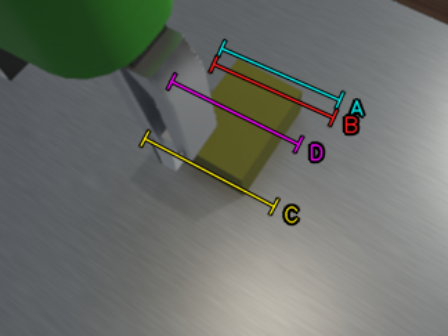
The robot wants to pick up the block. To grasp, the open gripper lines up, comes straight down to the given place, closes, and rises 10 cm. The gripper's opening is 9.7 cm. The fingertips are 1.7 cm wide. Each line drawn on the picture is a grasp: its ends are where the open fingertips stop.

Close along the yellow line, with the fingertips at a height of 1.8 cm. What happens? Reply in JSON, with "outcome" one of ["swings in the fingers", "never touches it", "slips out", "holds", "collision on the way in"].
{"outcome": "holds"}
